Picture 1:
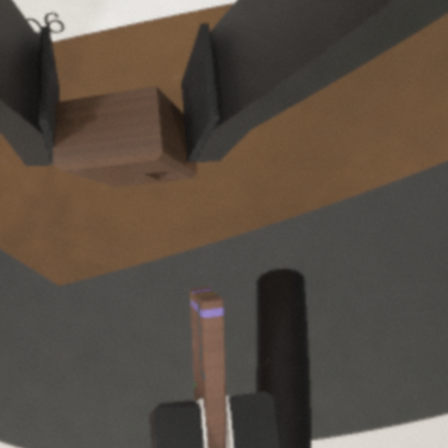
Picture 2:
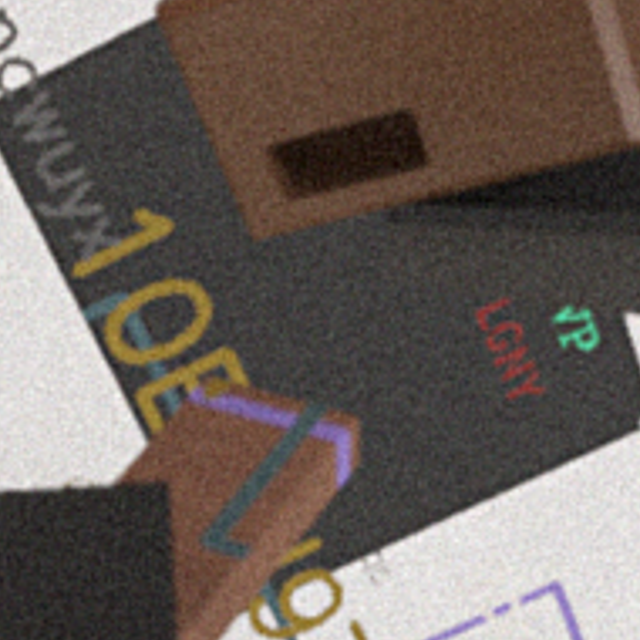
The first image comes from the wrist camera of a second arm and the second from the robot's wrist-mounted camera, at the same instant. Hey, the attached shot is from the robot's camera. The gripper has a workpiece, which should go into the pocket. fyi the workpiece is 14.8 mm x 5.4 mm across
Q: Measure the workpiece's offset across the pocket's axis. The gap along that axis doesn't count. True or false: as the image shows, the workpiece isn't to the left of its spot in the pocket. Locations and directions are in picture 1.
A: True

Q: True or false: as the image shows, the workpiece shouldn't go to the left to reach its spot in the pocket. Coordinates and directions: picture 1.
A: False

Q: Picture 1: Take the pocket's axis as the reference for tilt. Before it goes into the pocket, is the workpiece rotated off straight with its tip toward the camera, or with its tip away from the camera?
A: It's rotated with its tip toward the camera.

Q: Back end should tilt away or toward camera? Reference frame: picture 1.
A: toward

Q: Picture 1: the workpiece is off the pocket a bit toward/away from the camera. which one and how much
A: toward, 1.9 mm

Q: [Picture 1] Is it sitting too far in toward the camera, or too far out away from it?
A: Too far in toward the camera

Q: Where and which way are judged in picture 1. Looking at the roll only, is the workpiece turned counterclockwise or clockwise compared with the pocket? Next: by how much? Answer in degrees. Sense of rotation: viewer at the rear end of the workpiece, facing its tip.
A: Clockwise, 22°

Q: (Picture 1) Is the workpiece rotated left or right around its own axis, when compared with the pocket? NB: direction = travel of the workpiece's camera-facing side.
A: Right

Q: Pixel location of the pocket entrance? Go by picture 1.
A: (163, 176)

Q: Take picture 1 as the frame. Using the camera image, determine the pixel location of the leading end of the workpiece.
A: (205, 293)

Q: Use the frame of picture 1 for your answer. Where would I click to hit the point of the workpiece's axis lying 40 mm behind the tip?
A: (210, 434)

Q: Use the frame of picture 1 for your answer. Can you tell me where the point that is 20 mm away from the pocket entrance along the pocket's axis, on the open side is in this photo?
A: (168, 253)

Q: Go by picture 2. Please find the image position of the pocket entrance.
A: (344, 156)

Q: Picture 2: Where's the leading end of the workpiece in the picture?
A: (282, 418)

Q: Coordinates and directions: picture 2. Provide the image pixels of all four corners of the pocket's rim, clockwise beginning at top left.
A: (260, 147), (410, 106), (432, 165), (283, 203)

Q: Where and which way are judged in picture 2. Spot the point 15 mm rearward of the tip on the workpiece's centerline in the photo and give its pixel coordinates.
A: (198, 519)

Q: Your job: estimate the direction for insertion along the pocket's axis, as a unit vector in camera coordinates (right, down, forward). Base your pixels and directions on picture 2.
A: [0.37, -0.66, 0.65]

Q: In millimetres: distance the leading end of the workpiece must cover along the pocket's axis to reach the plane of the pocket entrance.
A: 30.9 mm

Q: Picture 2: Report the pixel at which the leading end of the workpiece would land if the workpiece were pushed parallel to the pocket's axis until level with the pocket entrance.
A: (377, 238)

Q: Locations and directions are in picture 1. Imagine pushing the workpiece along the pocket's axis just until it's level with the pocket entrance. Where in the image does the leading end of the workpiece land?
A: (196, 172)

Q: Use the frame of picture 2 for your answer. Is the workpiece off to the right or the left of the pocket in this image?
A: The right

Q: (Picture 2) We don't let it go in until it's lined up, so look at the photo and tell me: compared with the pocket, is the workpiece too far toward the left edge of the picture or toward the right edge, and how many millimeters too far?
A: Toward the right edge, 6.6 mm
